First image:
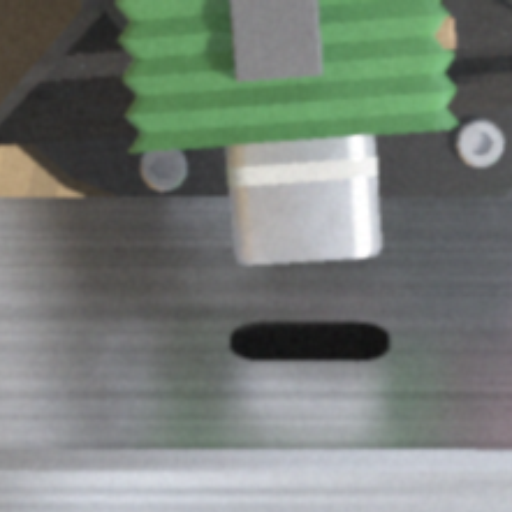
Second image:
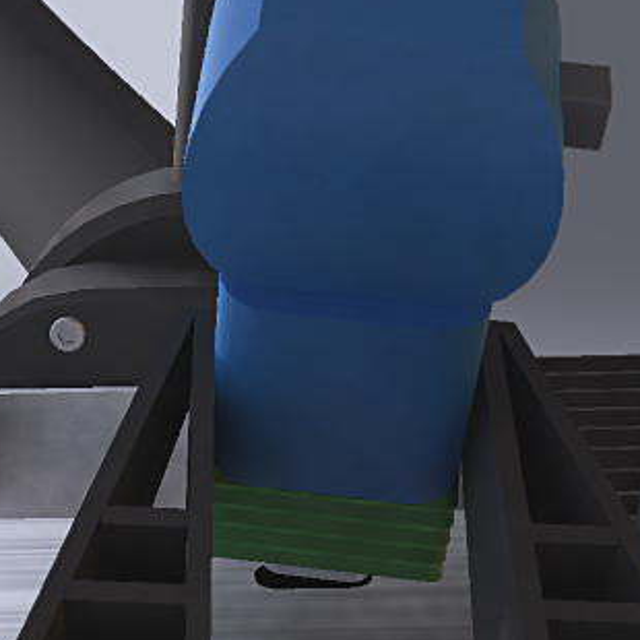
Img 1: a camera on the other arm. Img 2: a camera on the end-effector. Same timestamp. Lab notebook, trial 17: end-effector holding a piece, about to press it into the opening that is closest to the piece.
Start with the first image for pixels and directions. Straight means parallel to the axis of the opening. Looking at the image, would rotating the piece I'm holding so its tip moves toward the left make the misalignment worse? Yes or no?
No
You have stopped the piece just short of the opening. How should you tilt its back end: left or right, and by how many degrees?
Right, 4°
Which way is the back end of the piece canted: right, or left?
It's canted left.
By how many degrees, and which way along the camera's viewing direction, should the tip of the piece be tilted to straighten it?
24° away from the camera
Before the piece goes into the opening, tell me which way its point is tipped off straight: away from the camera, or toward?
Toward
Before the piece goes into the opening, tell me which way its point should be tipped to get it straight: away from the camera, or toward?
Away
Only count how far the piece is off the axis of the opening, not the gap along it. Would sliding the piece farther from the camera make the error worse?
Yes
